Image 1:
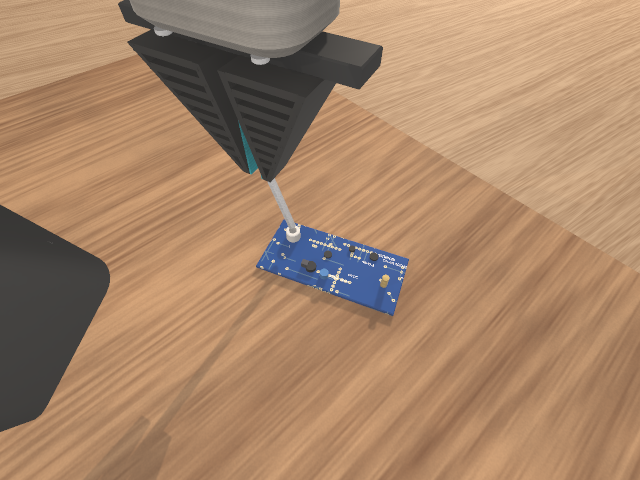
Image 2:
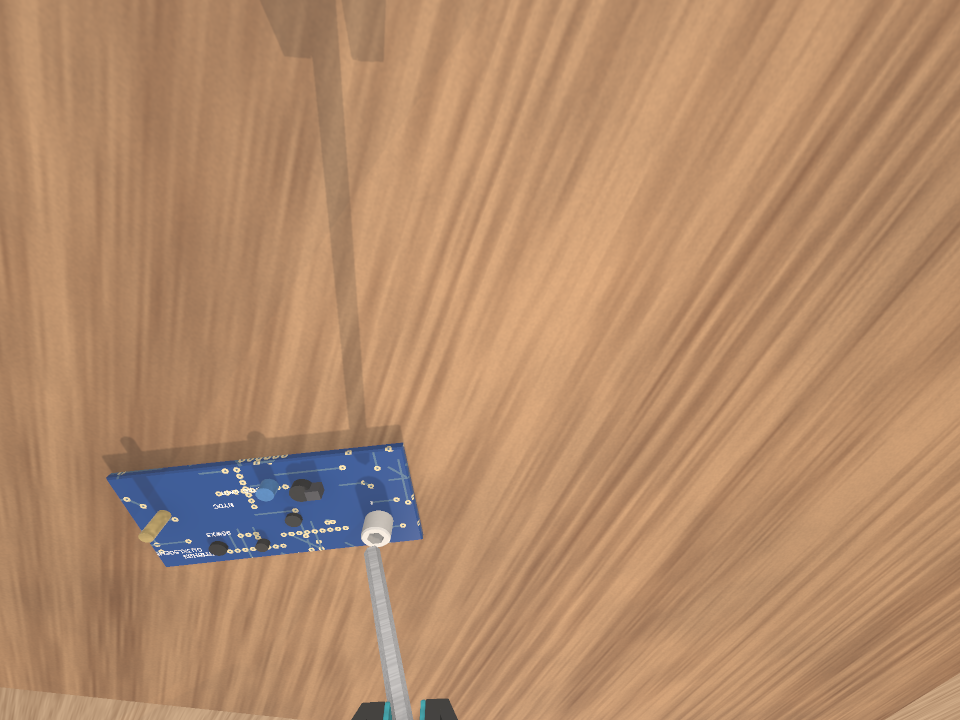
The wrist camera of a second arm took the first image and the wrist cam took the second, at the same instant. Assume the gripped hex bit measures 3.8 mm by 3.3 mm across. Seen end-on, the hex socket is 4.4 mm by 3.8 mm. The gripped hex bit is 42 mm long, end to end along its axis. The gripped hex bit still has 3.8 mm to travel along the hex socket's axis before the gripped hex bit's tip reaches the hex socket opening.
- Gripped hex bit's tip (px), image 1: (292, 226)
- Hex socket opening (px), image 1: (292, 230)
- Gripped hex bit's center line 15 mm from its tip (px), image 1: (282, 204)
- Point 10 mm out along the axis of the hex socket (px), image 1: (291, 218)
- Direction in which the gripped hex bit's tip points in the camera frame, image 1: [0.27, 0.68, 0.68]
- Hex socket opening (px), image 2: (375, 538)
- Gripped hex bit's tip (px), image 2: (371, 550)
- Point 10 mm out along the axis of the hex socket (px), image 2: (368, 575)
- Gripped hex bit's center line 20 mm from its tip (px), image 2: (386, 631)
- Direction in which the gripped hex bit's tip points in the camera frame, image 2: [-0.37, -0.44, 0.82]
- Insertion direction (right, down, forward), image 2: [-0.06, -0.46, 0.89]
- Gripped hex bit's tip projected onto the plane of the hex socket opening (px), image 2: (374, 537)
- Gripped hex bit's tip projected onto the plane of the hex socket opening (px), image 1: (292, 231)
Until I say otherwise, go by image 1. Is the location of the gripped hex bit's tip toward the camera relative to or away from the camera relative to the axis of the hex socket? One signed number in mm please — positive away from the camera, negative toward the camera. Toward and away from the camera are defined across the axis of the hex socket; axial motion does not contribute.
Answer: -0.5
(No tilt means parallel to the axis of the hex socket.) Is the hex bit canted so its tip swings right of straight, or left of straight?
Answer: Right
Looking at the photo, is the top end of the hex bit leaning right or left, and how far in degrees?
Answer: Left, 14°
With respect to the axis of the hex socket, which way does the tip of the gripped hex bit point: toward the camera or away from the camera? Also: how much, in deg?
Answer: 11 degrees toward
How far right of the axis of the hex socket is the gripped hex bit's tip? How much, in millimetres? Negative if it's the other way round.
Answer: 0.0
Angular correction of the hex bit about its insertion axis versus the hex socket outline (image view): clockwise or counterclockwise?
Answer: counterclockwise
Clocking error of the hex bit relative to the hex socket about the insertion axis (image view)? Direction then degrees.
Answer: CW 7 deg
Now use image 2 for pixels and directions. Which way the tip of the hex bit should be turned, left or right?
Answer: It should be turned to the right.
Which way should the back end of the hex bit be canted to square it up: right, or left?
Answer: It should be canted left.
